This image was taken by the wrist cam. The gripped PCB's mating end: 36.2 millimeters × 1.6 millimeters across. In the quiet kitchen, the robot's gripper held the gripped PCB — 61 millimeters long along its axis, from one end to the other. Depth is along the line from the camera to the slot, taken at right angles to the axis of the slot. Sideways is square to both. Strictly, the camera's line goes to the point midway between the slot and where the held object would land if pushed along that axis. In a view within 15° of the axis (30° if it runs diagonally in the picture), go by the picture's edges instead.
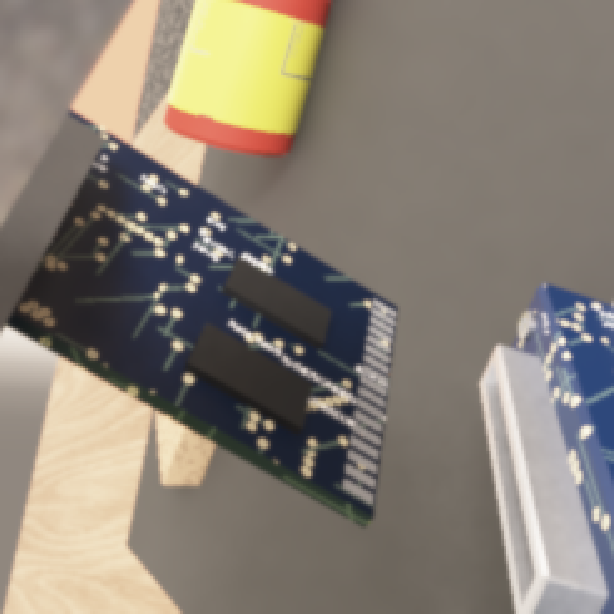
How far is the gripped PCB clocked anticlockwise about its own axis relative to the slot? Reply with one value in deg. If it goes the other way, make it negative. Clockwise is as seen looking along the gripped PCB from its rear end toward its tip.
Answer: -5

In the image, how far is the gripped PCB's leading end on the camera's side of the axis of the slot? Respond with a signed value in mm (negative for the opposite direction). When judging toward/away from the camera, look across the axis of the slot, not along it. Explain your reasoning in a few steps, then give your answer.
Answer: Tip at (385, 399), slot at (505, 461)
Gap along the axis ≈ 17.8 mm
Pushed straight in, it lands at (521, 441)
Its miss has a component of 11.9 px nearer to the camera
Scale that way ≈ 2.71 px/mm
Offset = 11.9 / 2.71 = 4.4 mm
Final answer: 4.4

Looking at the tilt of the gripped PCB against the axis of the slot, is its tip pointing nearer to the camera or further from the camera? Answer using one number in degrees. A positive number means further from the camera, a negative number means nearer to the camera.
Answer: 6

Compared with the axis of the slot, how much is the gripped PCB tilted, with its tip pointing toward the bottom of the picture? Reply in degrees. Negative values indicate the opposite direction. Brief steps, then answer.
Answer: Tip at (385, 399)
30 mm back along its center line: (168, 271)
If it were straight, that would be at (142, 323)
The difference has a component of 56.0 px toward the top of the picture
At about 9.38 px/mm, that's 56.0 / 9.38 = 6.0 mm
Its rear end leans asin(6.0 / 30) = 12° that way, so its tip points toward the bottom of the picture
Final answer: 12
